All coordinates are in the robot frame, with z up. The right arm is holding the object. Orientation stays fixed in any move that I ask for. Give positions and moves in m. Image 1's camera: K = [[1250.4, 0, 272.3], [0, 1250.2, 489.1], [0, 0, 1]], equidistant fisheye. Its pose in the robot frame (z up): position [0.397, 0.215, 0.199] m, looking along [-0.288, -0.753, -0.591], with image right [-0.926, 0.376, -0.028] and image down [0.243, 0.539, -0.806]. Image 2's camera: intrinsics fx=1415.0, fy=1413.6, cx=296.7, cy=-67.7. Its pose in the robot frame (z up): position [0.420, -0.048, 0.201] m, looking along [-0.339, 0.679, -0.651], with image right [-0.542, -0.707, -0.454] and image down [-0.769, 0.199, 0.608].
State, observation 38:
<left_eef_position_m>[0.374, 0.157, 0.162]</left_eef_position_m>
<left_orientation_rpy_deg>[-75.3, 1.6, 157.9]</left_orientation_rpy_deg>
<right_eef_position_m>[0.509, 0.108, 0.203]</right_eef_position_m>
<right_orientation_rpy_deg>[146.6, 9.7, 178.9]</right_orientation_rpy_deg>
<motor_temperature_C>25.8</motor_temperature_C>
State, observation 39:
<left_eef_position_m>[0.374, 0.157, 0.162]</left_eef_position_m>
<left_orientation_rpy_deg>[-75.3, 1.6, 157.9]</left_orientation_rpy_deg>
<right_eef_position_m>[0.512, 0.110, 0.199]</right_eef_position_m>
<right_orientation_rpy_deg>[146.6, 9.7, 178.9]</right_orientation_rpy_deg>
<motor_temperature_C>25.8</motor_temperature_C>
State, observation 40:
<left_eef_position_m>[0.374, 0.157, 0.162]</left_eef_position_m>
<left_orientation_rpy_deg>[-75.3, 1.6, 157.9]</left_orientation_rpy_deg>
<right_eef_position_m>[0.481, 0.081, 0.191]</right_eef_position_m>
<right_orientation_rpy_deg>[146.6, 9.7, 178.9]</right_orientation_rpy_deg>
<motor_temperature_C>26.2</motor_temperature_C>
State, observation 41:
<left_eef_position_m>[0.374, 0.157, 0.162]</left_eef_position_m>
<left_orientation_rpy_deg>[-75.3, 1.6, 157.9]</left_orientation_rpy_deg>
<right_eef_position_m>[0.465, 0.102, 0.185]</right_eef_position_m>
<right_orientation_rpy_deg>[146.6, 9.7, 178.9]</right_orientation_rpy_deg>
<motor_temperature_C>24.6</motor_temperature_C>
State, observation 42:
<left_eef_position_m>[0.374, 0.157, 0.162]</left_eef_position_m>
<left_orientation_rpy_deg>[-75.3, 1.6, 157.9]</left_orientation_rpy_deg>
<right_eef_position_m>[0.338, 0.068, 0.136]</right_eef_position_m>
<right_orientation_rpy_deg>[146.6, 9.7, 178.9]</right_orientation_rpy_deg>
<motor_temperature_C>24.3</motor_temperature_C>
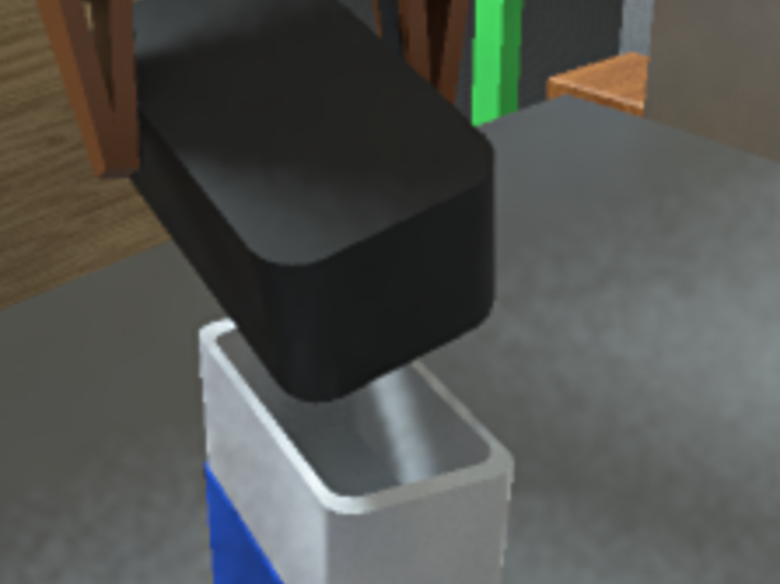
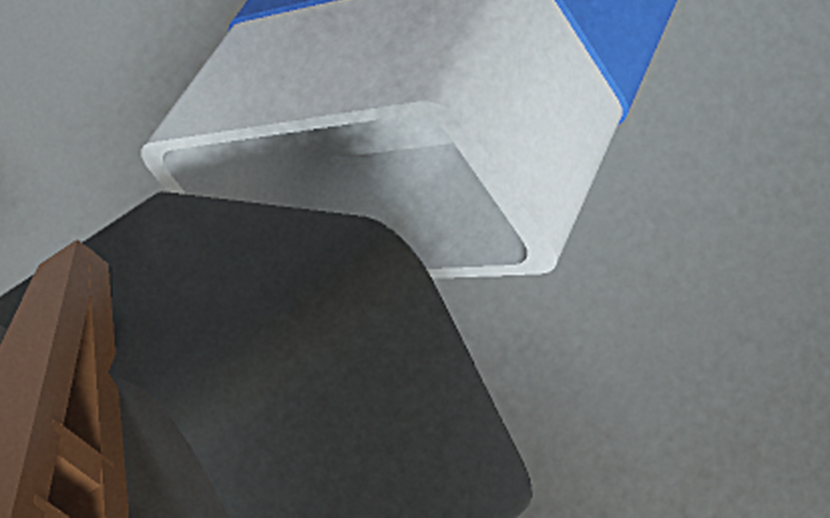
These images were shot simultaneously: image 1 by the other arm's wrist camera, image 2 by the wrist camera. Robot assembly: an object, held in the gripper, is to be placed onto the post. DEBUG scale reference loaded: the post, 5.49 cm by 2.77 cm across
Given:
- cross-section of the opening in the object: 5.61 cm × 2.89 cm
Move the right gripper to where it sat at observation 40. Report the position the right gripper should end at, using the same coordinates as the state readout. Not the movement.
[0.481, 0.081, 0.191]
